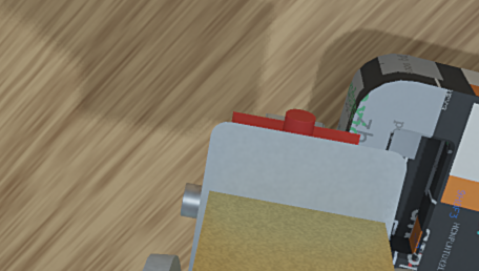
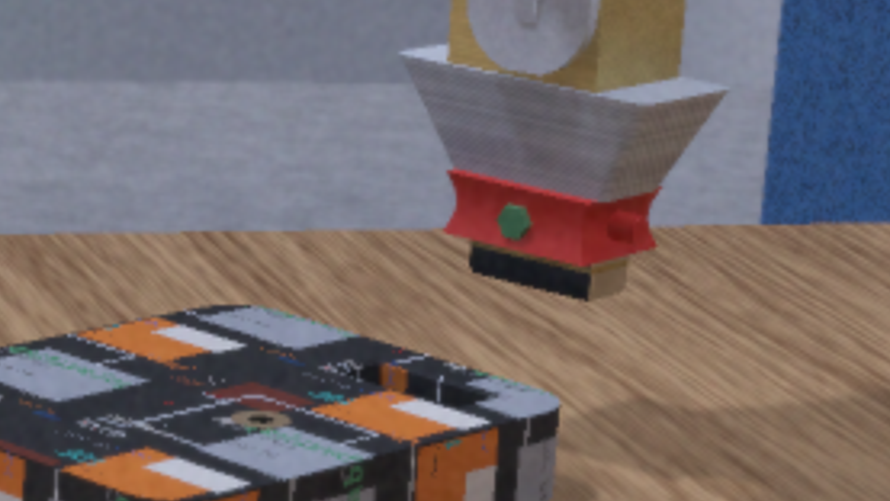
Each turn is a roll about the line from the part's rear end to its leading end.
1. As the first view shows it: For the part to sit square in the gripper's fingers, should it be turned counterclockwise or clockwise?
Counterclockwise
